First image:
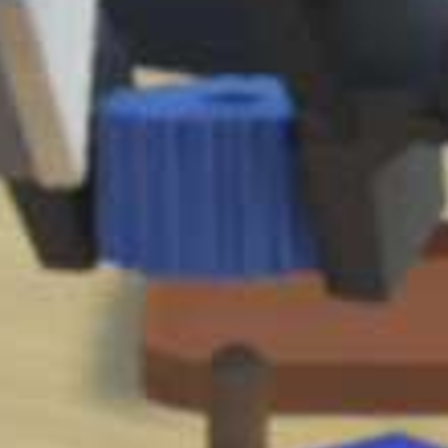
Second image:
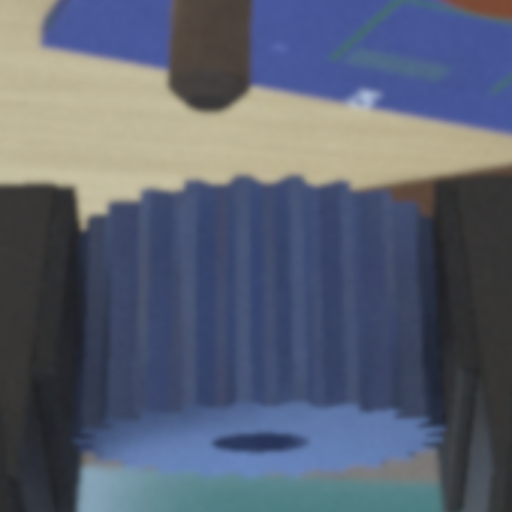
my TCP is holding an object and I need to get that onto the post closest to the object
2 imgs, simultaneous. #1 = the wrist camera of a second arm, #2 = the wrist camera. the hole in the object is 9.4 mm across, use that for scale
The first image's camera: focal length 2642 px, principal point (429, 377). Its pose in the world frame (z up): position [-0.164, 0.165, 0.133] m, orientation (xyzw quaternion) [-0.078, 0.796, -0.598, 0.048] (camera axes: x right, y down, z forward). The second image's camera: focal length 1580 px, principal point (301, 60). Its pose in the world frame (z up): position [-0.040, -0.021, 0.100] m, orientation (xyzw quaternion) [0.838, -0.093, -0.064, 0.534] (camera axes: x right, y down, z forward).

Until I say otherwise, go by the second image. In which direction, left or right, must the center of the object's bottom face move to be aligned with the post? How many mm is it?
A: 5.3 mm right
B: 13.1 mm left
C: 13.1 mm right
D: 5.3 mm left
D

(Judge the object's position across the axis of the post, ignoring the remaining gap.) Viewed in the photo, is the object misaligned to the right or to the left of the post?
Right

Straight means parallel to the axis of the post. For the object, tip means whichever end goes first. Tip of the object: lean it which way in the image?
Right

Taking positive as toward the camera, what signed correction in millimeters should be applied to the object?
+8.1 mm

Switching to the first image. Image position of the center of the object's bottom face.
(233, 250)

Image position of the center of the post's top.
(237, 347)

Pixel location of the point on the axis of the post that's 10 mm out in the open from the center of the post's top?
(236, 273)

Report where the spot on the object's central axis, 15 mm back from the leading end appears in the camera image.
(229, 138)

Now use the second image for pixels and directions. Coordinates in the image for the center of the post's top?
(208, 104)

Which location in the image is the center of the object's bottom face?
(258, 236)

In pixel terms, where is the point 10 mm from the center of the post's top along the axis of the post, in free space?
(205, 200)

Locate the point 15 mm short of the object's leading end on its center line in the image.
(260, 386)

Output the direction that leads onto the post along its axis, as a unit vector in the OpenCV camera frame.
[0.01, -0.91, 0.42]

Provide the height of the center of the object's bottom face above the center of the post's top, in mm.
10.7

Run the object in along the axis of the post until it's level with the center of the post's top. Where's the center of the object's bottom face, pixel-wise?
(260, 136)

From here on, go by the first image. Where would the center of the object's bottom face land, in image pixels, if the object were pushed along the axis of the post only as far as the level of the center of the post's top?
(233, 328)
